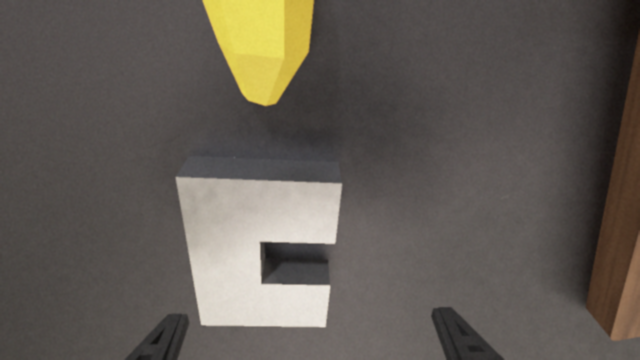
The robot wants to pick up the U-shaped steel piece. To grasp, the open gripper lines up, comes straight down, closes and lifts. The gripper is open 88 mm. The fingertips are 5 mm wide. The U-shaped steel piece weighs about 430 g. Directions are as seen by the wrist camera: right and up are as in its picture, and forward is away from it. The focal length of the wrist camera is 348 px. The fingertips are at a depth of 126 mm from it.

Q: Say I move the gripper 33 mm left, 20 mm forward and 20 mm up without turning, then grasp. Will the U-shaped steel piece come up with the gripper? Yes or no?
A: Yes
